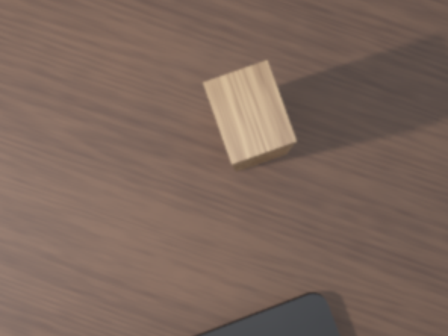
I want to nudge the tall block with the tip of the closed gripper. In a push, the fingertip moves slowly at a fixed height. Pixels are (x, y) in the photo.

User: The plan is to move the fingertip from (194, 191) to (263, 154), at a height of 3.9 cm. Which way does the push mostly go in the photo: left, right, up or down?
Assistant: right

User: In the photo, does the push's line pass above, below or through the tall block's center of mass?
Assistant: Below it

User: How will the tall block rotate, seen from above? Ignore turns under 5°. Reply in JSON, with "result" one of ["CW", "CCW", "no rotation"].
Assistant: {"result": "CCW"}
